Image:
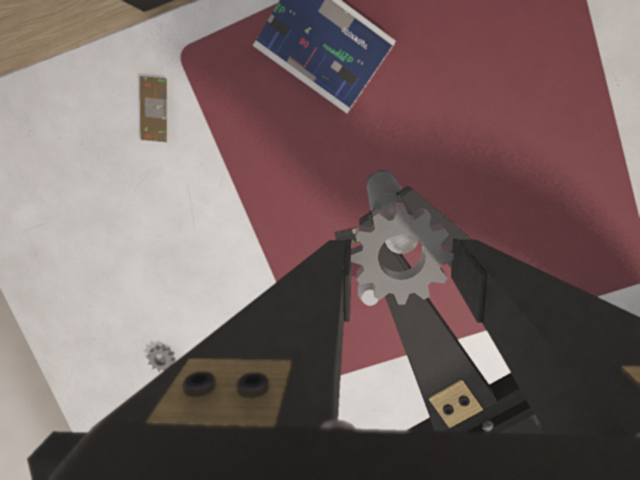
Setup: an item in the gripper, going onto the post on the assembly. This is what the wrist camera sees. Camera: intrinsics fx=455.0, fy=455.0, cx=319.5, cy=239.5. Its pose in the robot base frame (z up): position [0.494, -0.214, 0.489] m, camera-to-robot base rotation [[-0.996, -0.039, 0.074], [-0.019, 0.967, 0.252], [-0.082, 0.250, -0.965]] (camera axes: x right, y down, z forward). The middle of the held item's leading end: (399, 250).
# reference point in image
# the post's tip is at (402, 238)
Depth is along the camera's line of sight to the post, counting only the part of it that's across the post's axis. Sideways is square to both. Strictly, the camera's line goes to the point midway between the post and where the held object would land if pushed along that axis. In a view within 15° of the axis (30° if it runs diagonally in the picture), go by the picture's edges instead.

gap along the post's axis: 11 mm
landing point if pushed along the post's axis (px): (396, 241)
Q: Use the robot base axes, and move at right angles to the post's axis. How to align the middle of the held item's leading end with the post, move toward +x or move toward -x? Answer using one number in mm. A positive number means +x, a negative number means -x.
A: -2
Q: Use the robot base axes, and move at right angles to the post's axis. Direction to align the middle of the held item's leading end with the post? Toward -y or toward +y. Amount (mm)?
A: 1 mm -y
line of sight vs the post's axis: 16°
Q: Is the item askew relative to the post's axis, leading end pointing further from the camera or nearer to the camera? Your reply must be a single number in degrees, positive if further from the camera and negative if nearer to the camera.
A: 0
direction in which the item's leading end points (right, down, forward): [0.07, -0.26, 0.96]
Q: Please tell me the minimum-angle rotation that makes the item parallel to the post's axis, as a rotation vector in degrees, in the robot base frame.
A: [0, 0, 0]
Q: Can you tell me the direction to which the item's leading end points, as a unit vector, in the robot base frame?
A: [0.01, -0.01, -1.00]
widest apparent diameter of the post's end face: 24 px
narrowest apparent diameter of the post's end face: 23 px
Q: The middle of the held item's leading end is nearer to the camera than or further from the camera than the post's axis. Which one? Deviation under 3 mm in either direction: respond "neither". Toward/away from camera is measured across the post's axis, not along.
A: neither
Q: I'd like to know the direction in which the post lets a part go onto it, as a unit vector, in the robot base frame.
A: [0.00, -0.01, -1.00]
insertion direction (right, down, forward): [0.08, -0.26, 0.96]
